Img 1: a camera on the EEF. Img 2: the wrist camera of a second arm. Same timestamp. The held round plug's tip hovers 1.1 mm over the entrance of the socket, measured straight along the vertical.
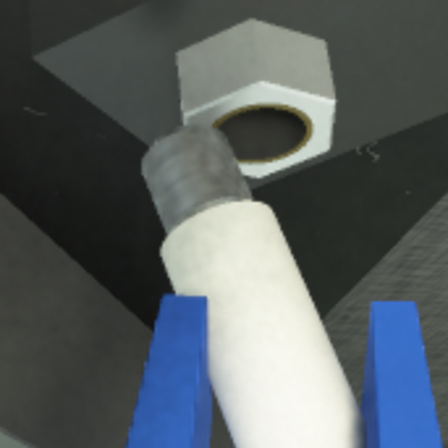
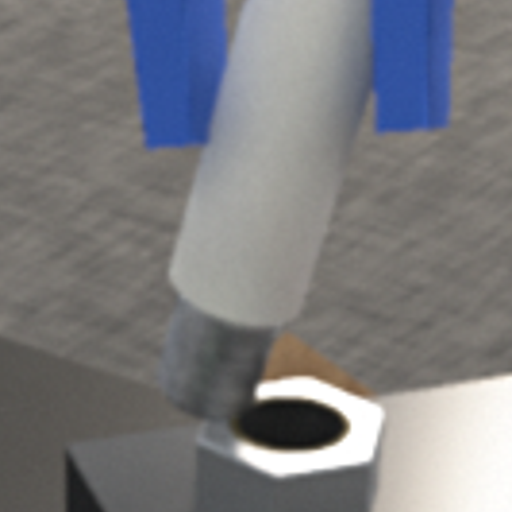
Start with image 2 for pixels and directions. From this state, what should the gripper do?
Tilt the held round plug's tail end 14° left and 3° farther from the camera, pivoting on its tip. Shift the held round plug 10 mm right and 3 mm closer to the camera. Then guide it straight in.
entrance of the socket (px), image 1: (260,134)
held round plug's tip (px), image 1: (180,144)
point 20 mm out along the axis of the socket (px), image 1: (279,272)
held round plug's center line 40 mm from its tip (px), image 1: (296,425)
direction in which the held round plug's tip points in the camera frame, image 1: [-0.37, -0.85, 0.38]
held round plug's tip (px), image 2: (201,399)
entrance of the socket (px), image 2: (291,424)
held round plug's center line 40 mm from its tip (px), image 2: (304,57)
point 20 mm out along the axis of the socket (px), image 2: (300,252)
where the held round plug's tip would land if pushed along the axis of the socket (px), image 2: (201,408)
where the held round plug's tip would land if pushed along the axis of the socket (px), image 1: (179,136)
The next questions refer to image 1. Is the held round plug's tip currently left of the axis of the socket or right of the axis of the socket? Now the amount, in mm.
left, 10 mm
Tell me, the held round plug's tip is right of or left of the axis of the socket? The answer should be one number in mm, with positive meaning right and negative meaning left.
-10
